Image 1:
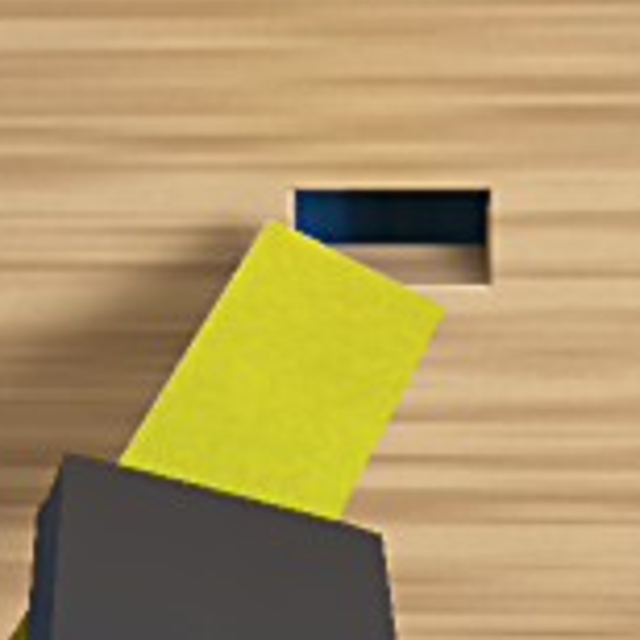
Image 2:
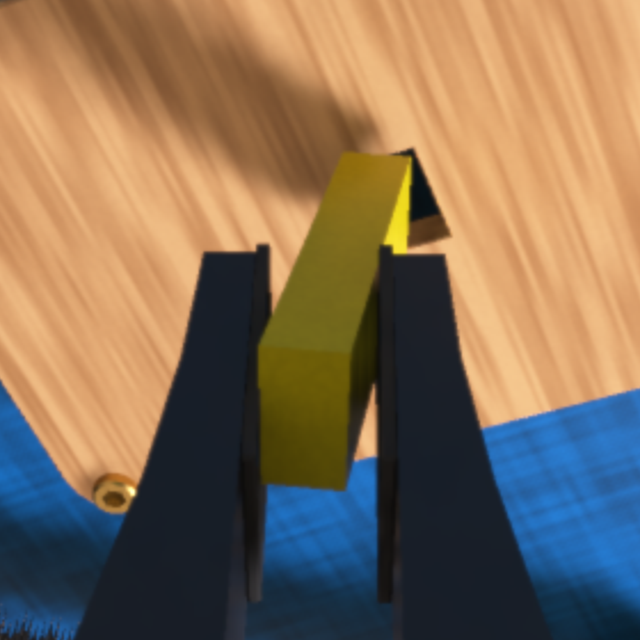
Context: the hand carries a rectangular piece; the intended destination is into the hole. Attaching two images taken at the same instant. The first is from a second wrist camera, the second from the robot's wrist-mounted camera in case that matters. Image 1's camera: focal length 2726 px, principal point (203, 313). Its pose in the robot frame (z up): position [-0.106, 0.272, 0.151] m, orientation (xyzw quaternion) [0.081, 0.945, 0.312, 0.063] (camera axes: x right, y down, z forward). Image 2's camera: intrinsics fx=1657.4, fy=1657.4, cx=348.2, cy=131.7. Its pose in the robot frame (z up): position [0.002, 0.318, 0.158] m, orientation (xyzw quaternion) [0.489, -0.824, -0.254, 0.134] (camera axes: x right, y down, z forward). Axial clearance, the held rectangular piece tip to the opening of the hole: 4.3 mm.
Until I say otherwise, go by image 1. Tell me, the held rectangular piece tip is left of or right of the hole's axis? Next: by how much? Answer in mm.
3.0 mm left
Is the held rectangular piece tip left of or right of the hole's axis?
left
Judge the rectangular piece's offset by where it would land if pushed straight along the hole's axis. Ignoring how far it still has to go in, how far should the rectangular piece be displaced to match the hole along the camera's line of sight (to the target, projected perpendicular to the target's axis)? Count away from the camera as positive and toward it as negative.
-1.7 mm
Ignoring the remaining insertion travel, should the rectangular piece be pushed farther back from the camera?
No.
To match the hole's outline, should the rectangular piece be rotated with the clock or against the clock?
against
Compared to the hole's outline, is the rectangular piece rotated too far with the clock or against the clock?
with
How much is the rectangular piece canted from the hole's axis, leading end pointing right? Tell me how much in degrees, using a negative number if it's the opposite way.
17
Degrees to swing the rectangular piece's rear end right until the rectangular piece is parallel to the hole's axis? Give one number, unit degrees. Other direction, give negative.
17
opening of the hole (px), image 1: (389, 239)
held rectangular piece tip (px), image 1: (338, 301)
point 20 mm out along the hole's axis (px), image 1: (384, 445)
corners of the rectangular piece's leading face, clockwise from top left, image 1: (269, 217), (445, 306), (404, 383), (234, 297)
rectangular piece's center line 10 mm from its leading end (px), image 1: (283, 399)
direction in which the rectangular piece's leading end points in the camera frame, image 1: [0.35, -0.57, 0.74]
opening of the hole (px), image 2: (399, 202)
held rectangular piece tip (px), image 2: (374, 208)
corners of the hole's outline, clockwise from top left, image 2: (347, 167), (413, 148), (450, 236), (386, 254)
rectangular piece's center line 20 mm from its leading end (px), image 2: (349, 282)
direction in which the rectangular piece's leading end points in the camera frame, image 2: [0.13, -0.30, 0.95]
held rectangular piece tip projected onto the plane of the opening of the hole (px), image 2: (375, 184)
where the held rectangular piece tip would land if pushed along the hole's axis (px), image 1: (340, 260)
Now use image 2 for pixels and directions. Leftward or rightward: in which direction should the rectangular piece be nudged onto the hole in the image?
Rightward
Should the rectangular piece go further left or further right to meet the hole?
right
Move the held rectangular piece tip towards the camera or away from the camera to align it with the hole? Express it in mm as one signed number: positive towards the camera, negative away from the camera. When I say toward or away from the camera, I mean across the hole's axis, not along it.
-2.3
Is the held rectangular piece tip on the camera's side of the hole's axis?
yes
